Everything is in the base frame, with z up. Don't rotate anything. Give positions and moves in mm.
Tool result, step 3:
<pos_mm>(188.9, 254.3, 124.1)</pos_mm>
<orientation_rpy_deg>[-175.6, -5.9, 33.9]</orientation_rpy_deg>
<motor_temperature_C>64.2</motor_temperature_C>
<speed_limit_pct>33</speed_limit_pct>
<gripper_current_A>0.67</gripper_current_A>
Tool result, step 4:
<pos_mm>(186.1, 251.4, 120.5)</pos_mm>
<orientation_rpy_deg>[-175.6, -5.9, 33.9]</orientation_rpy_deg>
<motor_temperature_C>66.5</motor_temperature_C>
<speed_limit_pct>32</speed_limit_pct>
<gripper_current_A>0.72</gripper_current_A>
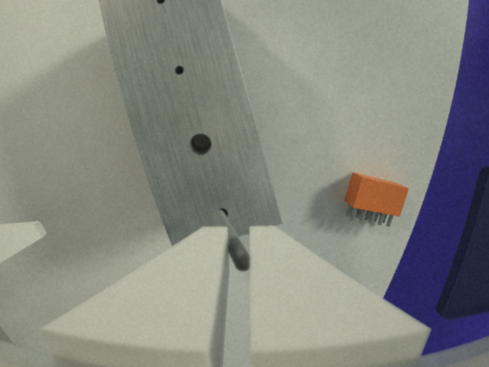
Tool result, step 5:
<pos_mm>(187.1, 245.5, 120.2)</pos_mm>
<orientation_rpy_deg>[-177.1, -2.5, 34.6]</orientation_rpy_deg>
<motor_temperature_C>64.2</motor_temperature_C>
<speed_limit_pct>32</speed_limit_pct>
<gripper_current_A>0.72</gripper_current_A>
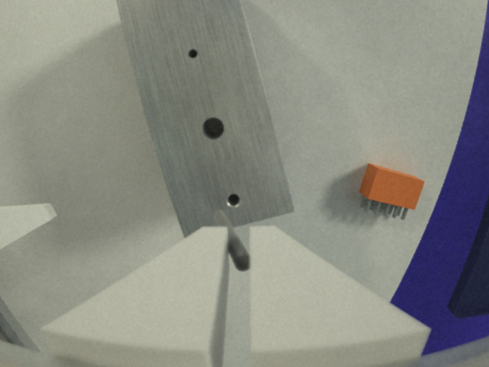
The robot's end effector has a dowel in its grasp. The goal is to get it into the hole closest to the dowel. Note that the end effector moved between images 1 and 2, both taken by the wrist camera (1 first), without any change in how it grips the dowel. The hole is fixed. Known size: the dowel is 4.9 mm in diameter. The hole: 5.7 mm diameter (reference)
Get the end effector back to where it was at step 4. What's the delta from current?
(-1.0, 5.9, 0.3)

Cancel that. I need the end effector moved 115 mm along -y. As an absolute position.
(187.1, 130.5, 120.2)
